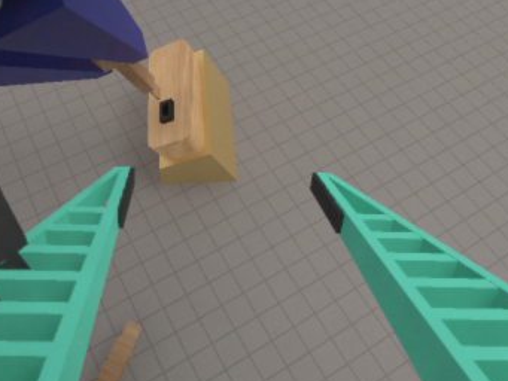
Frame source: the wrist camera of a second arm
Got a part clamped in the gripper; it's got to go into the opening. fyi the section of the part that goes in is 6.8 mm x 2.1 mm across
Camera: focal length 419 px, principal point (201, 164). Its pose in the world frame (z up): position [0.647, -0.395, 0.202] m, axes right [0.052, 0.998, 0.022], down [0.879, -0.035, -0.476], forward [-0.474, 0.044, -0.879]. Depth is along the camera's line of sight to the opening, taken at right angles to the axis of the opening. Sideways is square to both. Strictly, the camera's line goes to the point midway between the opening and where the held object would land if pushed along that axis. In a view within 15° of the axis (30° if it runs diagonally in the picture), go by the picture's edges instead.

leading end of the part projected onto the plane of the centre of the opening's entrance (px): (161, 98)

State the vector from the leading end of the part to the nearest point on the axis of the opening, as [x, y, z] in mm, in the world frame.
[7.5, 1.6, 0.9]
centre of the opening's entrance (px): (165, 109)

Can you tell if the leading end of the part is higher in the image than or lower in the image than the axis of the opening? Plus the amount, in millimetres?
3 mm higher

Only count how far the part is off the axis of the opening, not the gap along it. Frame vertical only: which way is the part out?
Toward the top
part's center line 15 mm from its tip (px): (140, 77)

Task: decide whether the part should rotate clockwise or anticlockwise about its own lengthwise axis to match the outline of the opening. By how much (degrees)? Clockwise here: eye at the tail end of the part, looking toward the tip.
Hard to tell from this view: somewhere between 15° clockwise and 19° anticlockwise. A closer look or another angle would help.
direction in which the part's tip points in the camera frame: [0.47, 0.40, 0.79]

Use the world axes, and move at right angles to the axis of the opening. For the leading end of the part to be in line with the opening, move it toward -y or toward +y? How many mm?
2 mm +y

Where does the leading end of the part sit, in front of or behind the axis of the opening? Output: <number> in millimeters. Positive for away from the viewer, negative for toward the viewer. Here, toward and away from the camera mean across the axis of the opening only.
7
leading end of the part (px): (158, 94)

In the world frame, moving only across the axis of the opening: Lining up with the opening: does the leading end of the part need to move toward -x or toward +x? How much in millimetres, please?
8 mm +x

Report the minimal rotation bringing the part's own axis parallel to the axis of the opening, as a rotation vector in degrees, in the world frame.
[-1, 0, 0]
